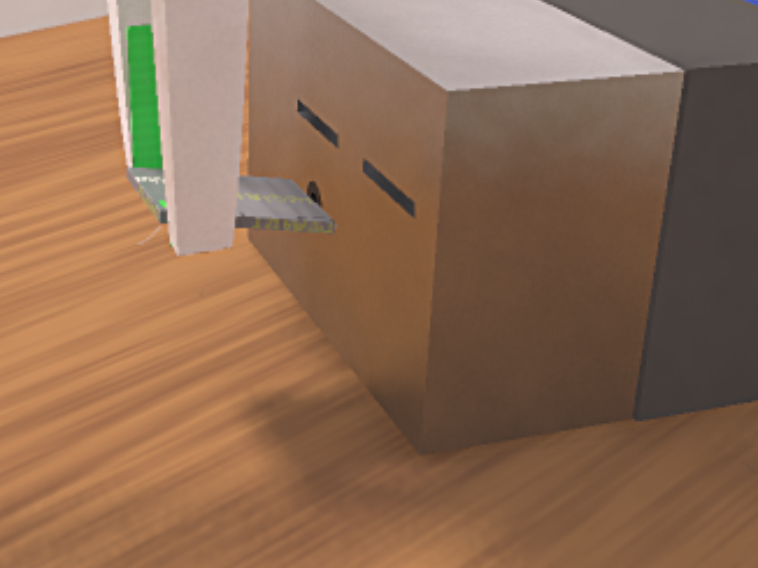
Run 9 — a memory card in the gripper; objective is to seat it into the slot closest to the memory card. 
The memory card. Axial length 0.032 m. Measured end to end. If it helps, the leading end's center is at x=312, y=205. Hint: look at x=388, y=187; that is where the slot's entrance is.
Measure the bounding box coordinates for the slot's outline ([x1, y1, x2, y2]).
[362, 157, 415, 219]

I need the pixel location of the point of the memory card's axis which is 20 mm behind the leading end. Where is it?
x=207, y=198

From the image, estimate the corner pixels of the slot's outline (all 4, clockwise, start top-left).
x=363, y=157, x=415, y=203, x=414, y=219, x=362, y=171

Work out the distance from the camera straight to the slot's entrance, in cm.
25.9 cm

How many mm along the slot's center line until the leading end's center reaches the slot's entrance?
16 mm

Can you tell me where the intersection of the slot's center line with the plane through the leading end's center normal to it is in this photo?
x=308, y=195

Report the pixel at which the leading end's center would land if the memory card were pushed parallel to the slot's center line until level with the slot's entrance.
x=392, y=196

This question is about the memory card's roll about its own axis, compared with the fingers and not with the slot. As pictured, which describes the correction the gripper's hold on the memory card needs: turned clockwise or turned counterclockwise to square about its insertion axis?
It needs to be turned clockwise.

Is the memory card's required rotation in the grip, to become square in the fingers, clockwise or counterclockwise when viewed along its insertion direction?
Clockwise

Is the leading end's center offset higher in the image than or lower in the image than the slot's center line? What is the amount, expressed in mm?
2 mm lower

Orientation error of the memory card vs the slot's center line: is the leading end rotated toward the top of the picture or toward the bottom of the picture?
Down

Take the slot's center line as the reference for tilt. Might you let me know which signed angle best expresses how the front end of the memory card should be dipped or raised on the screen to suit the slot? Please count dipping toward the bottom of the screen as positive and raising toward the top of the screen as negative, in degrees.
-9°

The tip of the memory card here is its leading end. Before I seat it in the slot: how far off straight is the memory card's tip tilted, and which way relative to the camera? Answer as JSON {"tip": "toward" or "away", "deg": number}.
{"tip": "away", "deg": 4}

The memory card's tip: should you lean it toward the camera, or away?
toward
